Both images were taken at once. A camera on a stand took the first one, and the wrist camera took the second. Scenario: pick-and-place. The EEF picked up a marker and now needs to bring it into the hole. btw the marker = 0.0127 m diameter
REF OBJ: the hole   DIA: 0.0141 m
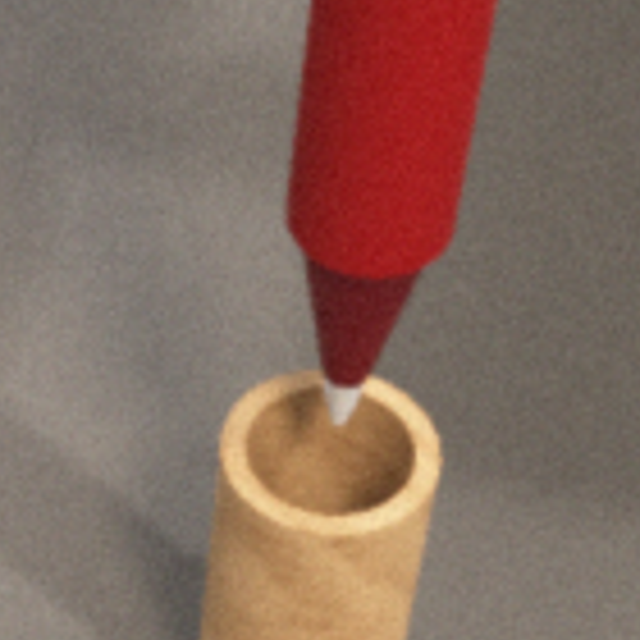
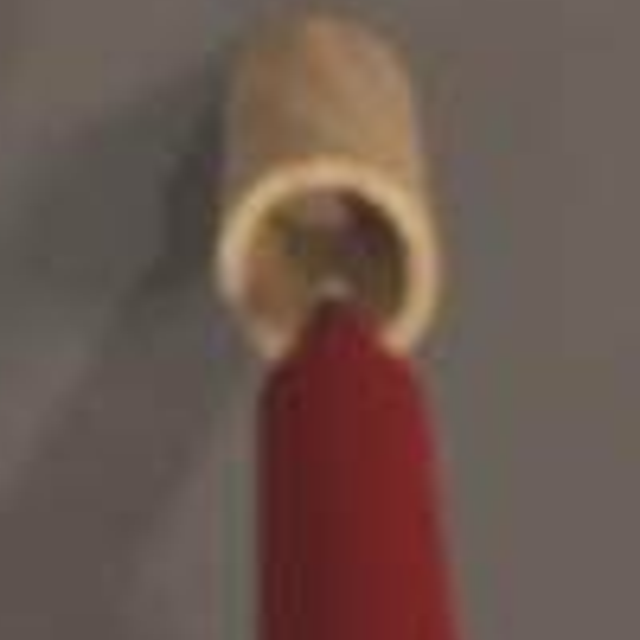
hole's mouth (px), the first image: (330, 450)
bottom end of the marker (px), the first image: (338, 419)
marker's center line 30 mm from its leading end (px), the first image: (380, 148)
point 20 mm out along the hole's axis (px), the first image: (356, 281)
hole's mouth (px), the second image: (328, 268)
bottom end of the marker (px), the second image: (332, 286)
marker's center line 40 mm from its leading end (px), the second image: (349, 531)
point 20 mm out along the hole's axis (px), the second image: (335, 376)
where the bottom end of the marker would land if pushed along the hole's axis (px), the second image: (331, 264)
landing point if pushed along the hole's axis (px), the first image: (333, 453)
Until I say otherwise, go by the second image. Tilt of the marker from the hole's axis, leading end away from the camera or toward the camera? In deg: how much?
0.0°
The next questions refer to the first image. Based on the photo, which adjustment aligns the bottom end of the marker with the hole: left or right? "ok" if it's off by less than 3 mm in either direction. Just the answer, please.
ok
